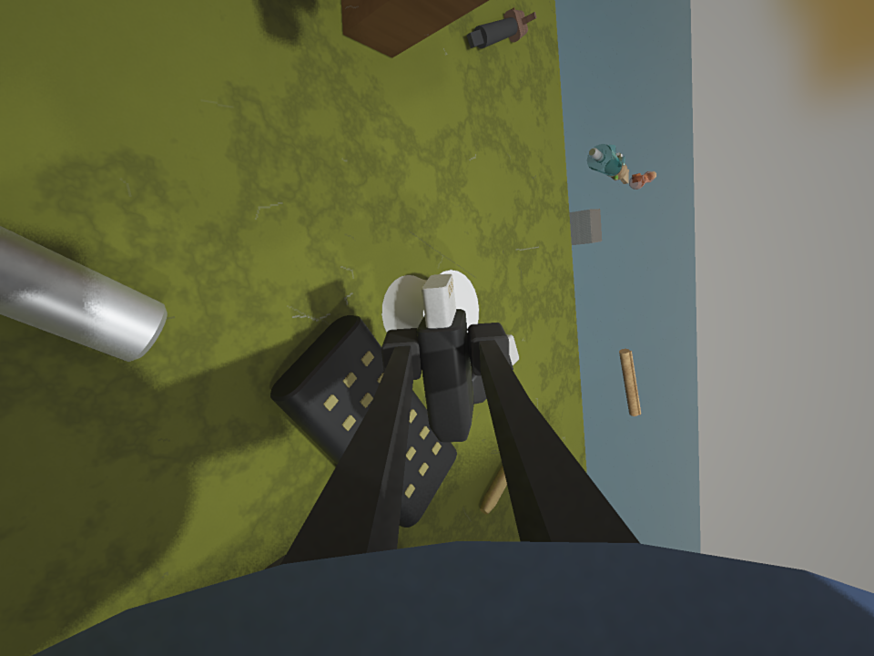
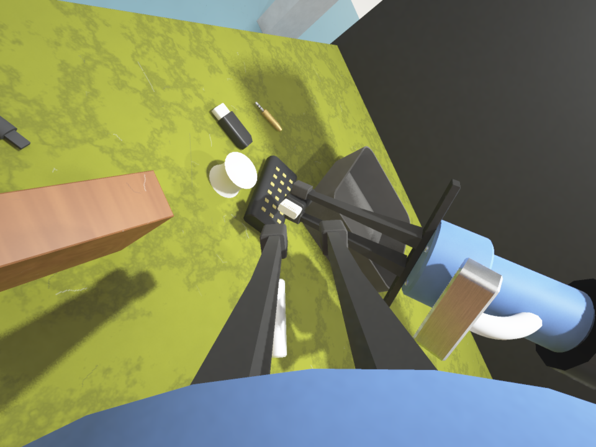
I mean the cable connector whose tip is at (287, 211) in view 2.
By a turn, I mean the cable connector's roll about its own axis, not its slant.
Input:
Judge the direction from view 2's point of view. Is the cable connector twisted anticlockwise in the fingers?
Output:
No
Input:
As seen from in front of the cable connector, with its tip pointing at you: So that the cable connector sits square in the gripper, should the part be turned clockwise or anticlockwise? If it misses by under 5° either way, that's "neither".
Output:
Anticlockwise
